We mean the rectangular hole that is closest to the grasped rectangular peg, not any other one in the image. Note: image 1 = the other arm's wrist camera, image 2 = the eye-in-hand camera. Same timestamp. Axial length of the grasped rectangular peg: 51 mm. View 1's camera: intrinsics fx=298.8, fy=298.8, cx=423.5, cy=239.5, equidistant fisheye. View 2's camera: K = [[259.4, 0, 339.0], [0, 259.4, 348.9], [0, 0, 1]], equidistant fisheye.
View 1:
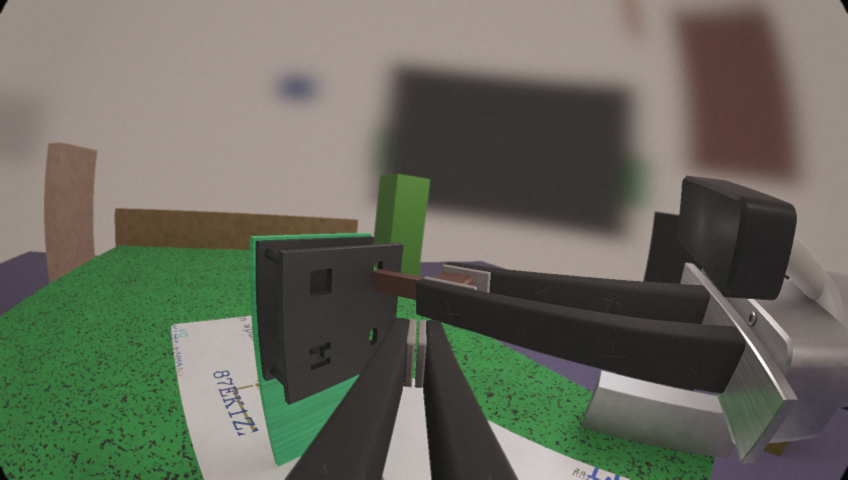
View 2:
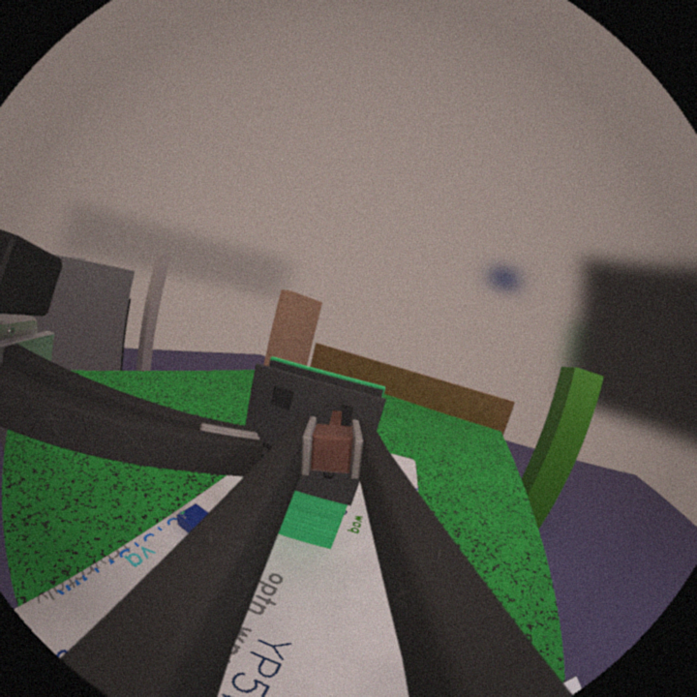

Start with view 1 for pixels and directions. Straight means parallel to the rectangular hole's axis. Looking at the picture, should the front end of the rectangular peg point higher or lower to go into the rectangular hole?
higher

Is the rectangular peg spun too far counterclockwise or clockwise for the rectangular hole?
Counterclockwise

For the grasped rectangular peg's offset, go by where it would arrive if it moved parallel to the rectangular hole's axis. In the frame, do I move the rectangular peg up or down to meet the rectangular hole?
up

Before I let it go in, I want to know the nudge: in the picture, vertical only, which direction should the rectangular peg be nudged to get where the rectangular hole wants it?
Up

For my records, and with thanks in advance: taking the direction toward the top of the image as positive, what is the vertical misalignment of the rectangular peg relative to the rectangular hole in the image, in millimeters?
-4 mm

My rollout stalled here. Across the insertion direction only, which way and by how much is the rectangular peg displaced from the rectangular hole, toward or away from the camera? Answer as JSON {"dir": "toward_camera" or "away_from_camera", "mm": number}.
{"dir": "toward_camera", "mm": 3}

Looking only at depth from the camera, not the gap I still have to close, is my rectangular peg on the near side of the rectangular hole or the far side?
It's on the near side.
